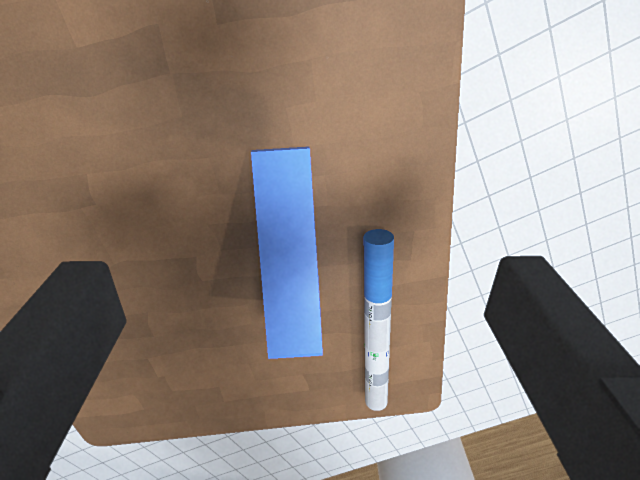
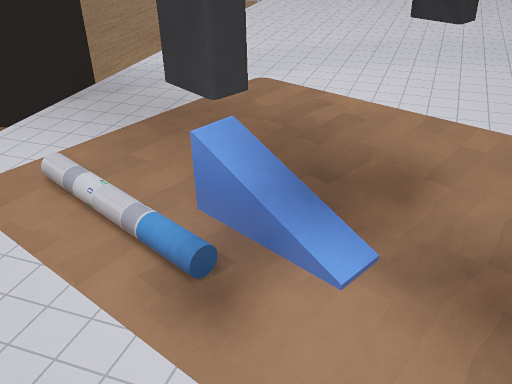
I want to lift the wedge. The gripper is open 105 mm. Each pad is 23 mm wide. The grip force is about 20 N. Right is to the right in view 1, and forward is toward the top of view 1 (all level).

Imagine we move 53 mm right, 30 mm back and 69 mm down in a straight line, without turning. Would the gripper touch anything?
No
